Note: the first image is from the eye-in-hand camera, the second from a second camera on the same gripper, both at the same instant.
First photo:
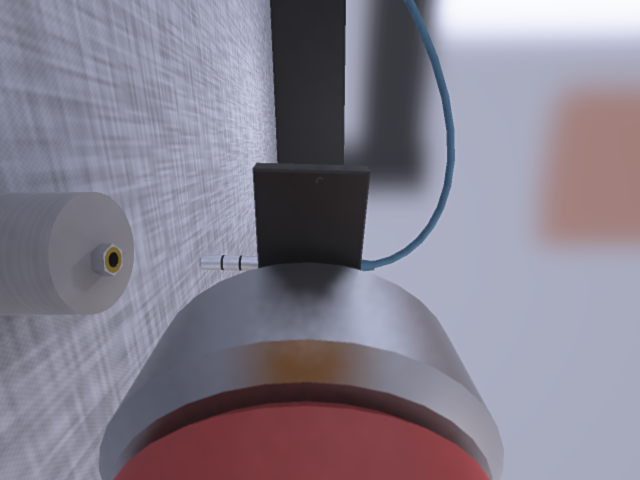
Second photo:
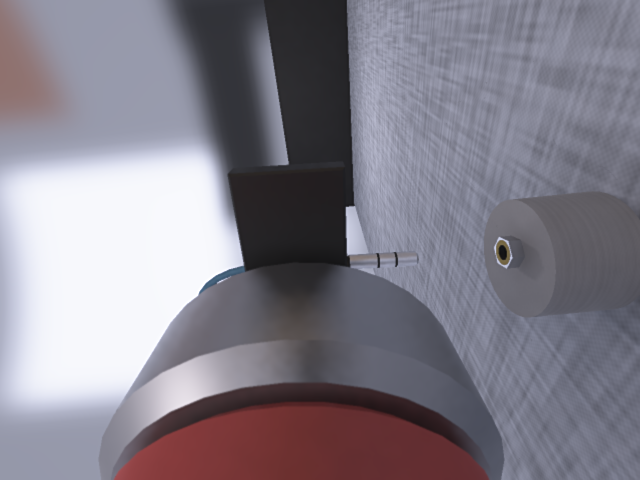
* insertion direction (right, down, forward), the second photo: [0.99, -0.10, -0.01]
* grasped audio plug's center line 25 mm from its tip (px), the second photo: (358,261)
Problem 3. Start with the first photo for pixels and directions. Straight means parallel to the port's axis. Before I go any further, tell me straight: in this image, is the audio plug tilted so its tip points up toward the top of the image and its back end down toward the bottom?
Yes
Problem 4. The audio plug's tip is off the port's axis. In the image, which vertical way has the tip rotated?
Up
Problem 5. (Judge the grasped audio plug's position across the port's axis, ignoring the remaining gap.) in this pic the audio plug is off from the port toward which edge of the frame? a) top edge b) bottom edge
b
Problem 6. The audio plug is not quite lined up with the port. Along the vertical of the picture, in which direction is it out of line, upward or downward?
Downward
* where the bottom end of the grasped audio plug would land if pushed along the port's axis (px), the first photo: (114,263)
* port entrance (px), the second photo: (502,252)
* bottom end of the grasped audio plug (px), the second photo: (417,258)
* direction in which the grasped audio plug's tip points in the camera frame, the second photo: [1.00, -0.06, -0.01]
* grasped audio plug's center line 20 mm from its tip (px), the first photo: (248,263)
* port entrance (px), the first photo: (113,259)
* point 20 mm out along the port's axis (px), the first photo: (160,259)
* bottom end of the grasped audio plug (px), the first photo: (201,262)
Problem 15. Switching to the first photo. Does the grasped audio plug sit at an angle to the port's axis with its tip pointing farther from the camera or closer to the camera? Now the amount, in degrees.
closer, 1.7 degrees
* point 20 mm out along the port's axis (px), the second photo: (456,257)
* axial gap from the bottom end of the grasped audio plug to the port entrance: 36.9 mm
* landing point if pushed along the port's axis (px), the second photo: (503,249)
